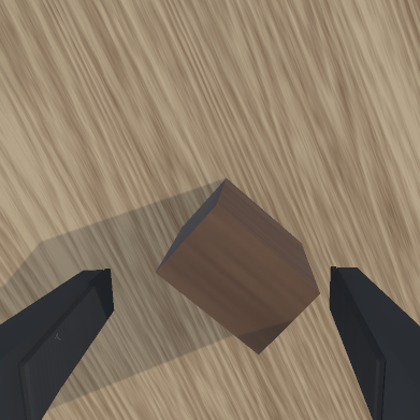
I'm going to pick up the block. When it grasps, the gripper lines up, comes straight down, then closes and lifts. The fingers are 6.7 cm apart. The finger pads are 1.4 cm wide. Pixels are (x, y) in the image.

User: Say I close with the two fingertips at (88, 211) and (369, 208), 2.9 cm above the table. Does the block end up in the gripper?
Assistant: No.
